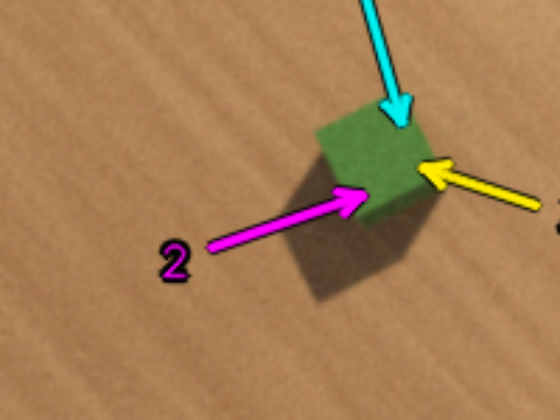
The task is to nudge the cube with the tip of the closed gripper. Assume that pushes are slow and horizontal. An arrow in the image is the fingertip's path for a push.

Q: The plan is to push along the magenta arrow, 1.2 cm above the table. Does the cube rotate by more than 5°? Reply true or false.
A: true
